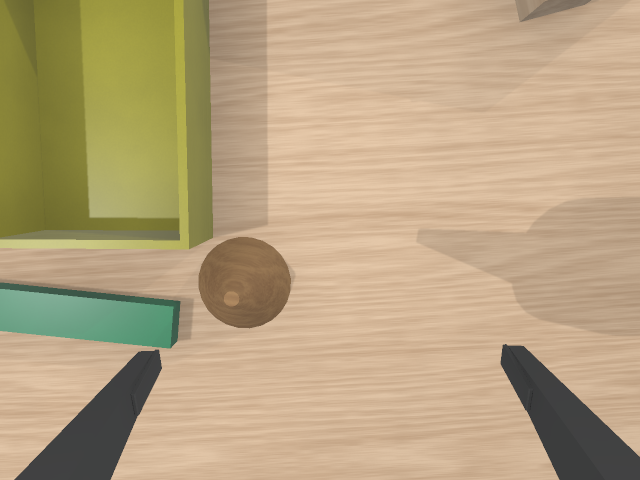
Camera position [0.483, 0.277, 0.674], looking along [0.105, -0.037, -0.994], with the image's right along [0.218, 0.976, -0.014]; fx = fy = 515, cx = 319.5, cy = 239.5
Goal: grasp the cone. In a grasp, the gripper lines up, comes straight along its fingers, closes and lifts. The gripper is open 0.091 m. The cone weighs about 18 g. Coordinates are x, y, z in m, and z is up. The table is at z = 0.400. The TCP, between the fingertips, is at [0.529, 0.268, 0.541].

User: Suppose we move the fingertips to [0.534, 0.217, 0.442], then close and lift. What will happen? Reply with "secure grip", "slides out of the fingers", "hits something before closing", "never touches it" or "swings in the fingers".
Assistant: never touches it
